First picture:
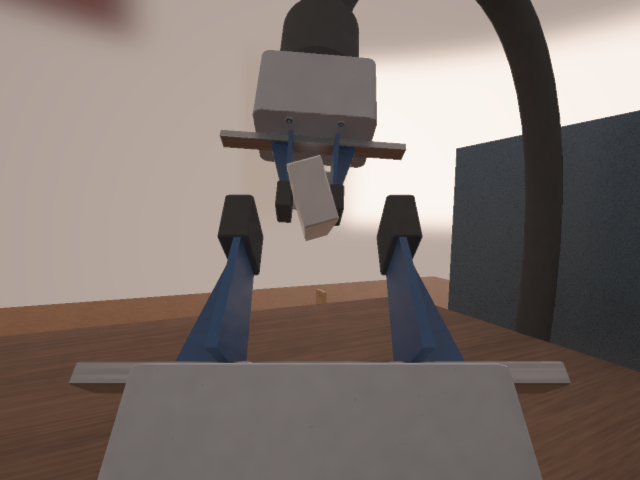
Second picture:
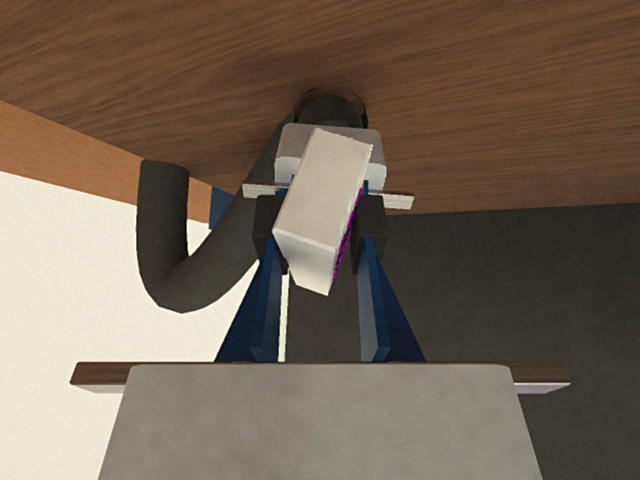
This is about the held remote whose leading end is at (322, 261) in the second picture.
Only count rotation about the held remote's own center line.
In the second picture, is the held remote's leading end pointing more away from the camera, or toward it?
away
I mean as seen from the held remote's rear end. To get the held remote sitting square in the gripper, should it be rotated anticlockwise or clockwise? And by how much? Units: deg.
20° anticlockwise
